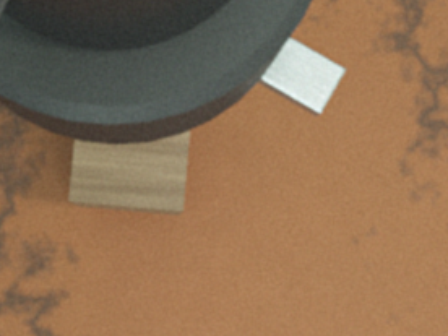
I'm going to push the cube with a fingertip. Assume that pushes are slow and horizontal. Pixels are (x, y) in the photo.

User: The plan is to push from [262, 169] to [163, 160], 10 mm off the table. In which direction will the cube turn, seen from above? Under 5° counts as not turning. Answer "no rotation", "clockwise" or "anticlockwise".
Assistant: no rotation
